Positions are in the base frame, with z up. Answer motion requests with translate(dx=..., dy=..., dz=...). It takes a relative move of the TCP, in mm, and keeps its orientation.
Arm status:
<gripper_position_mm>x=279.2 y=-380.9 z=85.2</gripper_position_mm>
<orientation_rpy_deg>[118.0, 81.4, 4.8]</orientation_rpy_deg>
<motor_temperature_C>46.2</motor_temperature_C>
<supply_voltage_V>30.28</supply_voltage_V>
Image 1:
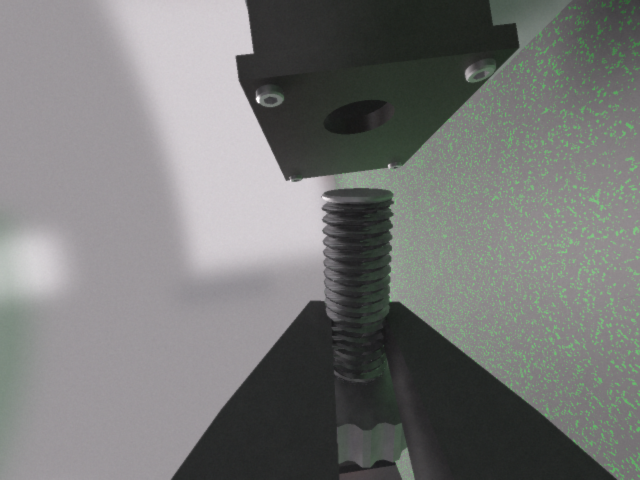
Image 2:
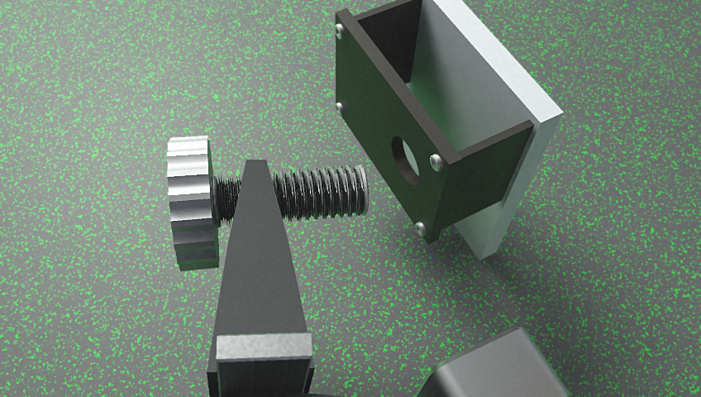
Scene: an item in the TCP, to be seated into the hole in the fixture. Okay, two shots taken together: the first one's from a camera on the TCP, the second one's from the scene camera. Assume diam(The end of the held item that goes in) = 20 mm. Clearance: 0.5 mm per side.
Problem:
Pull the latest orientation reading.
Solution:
[118.0, 81.4, 4.8]
